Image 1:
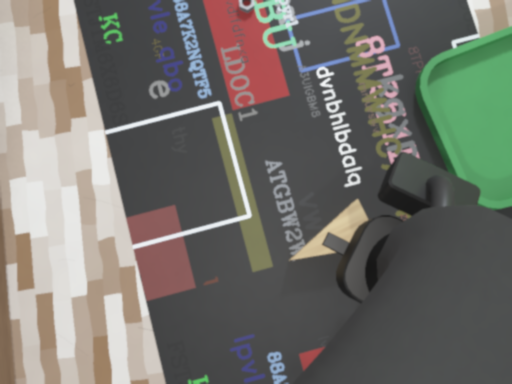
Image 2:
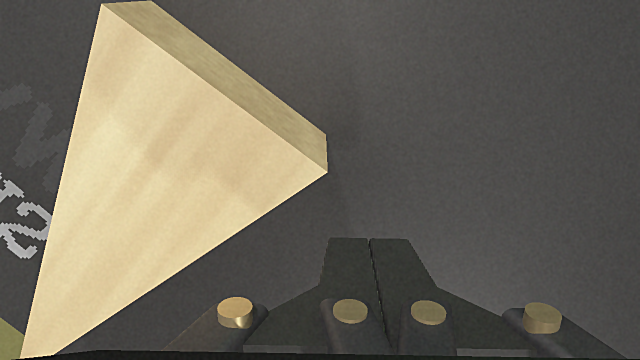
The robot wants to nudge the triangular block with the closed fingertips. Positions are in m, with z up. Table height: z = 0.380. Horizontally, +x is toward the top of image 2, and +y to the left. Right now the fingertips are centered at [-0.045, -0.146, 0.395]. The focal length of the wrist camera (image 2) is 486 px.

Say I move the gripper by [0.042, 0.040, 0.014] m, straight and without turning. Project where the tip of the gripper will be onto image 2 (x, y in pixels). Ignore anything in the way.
[79, 40]

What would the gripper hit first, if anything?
The triangular block
